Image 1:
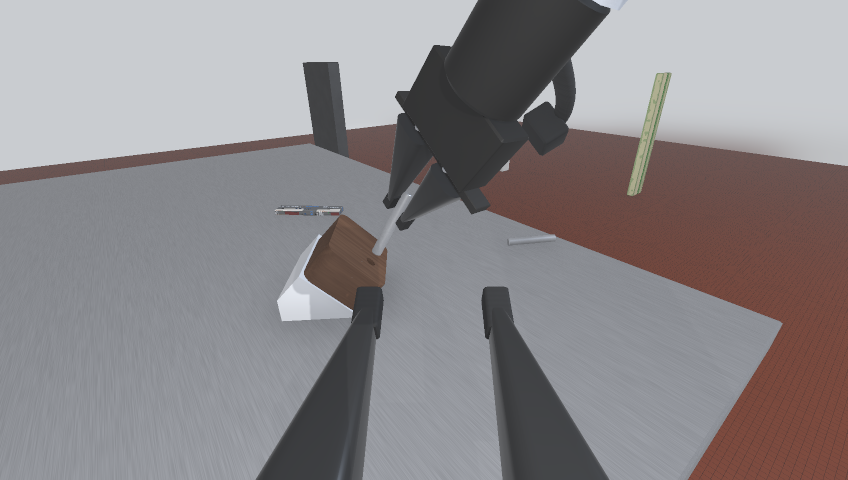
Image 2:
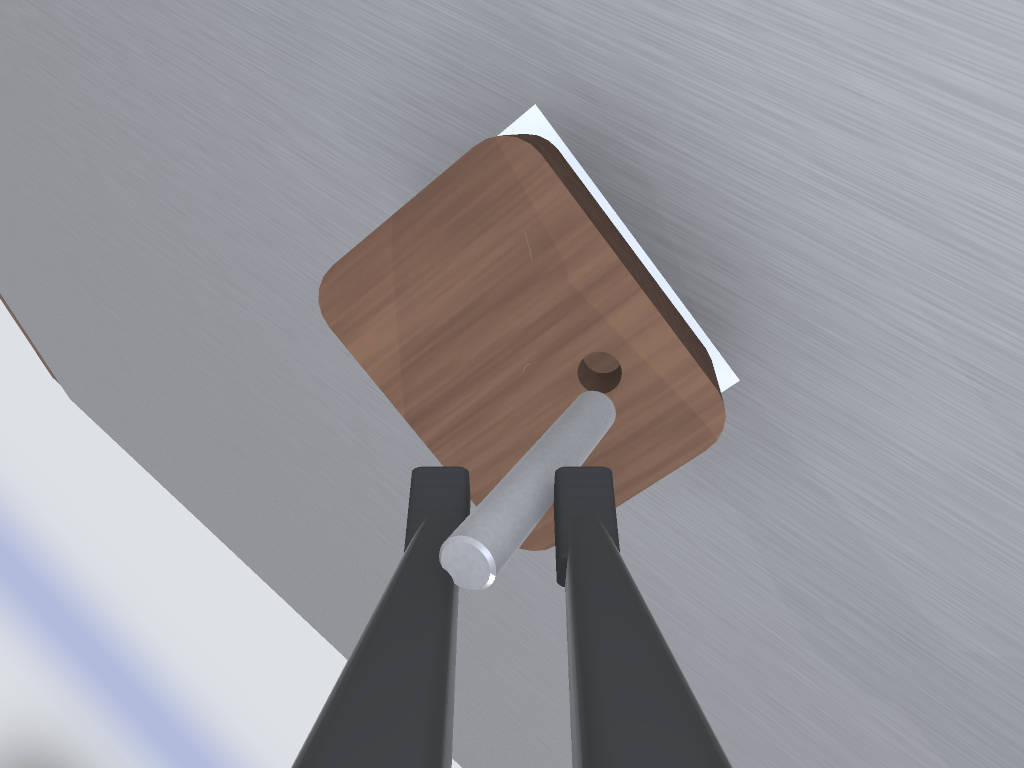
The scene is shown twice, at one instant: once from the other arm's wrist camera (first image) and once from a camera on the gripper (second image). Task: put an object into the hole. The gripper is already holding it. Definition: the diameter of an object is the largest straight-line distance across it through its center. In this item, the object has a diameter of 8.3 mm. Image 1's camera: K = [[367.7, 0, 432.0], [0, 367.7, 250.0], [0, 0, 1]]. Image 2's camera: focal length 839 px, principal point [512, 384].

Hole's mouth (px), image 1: [370, 261]
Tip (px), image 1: [376, 253]
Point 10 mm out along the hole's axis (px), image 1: [378, 253]
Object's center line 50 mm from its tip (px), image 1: [404, 200]
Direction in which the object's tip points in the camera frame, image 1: [-0.49, 0.83, 0.27]
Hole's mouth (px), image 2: [599, 372]
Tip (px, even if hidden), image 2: [595, 410]
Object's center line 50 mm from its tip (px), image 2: [486, 540]
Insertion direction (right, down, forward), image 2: [0.15, -0.29, 0.95]
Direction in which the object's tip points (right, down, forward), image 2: [0.38, -0.33, 0.86]
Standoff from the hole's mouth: 11 mm
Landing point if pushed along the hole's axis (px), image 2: [598, 393]
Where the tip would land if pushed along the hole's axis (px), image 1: [367, 261]

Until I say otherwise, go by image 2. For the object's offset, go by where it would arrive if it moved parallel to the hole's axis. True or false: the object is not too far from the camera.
False

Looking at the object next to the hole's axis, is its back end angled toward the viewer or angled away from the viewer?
Away

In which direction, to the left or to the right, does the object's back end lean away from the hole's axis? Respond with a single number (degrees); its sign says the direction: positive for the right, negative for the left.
-13

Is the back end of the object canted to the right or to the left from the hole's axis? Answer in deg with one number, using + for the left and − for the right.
13
